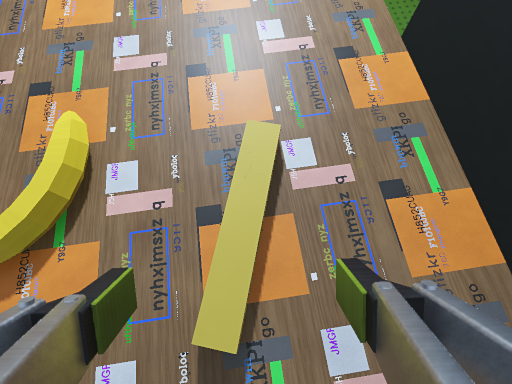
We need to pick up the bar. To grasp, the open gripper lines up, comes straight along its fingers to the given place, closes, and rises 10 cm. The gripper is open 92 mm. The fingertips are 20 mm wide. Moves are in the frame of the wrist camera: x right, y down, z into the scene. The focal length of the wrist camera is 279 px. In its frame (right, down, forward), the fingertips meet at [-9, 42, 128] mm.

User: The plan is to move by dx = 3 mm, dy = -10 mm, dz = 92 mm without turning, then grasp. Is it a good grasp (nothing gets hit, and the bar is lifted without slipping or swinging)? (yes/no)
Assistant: yes

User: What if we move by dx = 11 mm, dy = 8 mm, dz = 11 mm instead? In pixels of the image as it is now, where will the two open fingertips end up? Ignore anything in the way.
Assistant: [166, 296] and [351, 289]

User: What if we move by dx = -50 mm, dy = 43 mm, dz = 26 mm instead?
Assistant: [65, 349] and [232, 342]
